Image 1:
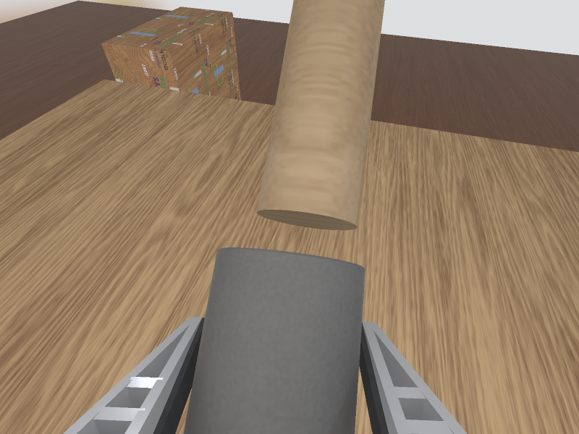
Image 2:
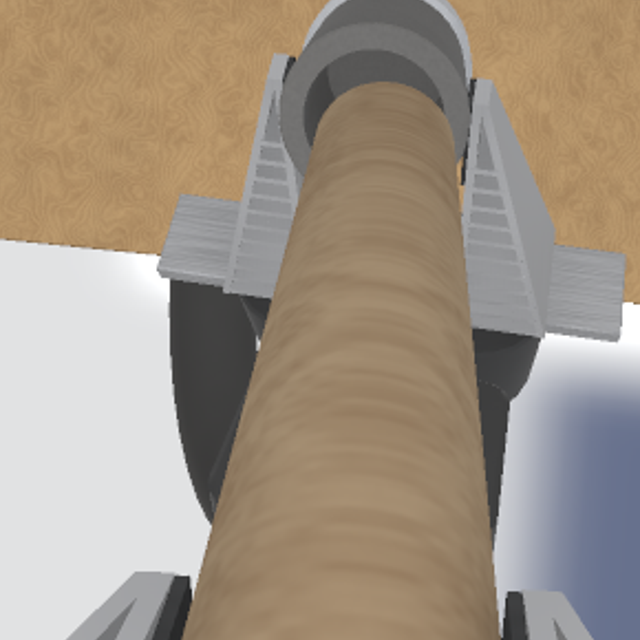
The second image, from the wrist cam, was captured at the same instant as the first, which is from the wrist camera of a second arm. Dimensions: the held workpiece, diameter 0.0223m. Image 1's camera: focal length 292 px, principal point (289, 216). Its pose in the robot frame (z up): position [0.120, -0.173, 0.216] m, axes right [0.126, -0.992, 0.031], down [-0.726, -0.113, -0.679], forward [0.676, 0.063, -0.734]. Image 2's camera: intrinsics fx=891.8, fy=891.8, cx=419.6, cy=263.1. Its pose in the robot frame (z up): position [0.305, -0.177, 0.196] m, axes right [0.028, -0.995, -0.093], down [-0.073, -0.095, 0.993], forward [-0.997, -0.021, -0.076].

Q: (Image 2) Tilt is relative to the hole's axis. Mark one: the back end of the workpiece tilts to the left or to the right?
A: right

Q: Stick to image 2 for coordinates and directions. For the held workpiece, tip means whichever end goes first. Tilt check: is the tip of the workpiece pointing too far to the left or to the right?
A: left

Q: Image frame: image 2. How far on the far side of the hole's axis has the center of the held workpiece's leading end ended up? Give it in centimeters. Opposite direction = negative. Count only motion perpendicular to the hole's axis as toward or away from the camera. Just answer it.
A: 0.16

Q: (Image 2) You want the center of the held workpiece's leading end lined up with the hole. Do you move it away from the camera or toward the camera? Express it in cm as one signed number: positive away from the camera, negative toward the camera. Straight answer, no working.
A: -0.16

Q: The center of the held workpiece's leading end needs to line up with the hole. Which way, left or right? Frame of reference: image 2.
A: left

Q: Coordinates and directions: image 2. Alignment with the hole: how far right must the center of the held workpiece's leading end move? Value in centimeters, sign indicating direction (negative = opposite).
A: -0.26

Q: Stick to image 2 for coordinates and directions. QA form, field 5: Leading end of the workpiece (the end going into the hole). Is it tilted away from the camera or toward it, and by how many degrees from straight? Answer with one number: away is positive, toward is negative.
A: -5°

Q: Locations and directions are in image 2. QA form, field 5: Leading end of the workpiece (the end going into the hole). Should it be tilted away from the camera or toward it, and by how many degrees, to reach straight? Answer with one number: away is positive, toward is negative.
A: 5°

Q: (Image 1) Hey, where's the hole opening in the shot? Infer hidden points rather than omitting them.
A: (290, 260)

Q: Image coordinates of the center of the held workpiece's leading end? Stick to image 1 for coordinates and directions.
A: (306, 221)

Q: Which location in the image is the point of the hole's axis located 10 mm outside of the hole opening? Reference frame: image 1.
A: (296, 216)

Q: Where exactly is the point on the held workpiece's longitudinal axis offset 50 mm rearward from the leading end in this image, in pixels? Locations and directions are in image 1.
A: (335, 23)

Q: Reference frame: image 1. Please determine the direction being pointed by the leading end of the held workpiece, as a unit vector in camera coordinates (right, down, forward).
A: [-0.15, 0.98, -0.15]

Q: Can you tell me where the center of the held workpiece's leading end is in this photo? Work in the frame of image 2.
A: (384, 149)

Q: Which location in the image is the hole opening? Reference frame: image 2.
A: (374, 120)

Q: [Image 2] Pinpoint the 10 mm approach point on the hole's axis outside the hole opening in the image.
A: (369, 138)

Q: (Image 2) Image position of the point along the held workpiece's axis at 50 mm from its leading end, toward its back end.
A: (370, 323)

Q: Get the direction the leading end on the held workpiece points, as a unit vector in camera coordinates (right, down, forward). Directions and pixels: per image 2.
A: [0.00, -0.50, 0.87]

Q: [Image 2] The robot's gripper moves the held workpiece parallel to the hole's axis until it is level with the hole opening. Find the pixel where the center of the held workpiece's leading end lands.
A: (387, 133)

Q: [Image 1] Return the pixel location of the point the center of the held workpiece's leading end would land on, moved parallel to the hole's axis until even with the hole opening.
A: (301, 260)
